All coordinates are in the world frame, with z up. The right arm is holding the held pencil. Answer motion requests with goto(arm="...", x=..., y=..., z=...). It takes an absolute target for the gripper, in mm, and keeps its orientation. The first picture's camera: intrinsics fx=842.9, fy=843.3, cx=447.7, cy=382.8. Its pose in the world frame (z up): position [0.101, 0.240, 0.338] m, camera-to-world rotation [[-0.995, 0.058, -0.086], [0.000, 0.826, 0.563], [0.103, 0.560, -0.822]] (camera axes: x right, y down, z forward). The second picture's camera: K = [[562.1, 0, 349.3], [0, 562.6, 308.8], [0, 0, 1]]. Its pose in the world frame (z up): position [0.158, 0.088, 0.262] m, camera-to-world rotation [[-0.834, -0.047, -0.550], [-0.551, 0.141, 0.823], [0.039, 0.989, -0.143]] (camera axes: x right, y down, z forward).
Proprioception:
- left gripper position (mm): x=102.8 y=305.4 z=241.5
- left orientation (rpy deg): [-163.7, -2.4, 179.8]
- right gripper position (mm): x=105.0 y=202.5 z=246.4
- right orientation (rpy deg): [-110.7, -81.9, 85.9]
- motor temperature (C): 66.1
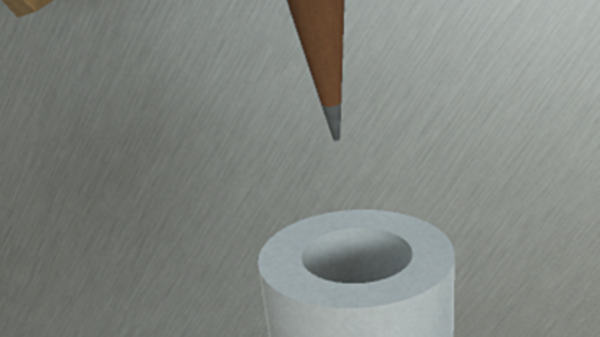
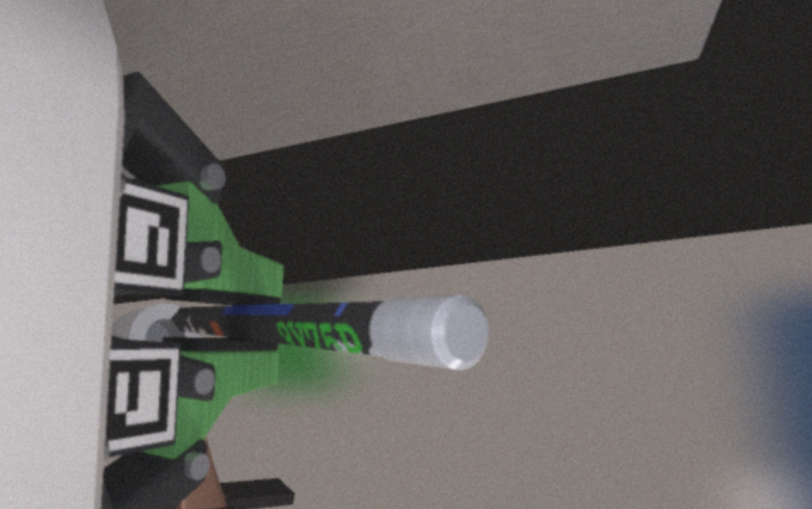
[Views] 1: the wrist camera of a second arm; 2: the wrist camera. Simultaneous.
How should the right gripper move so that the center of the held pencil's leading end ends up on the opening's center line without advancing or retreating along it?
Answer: goto(arm="right", x=103.4, y=202.9, z=252.4)
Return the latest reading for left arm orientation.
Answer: [-163.7, -2.4, 179.8]
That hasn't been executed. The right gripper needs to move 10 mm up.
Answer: goto(arm="right", x=105.0, y=202.5, z=256.4)
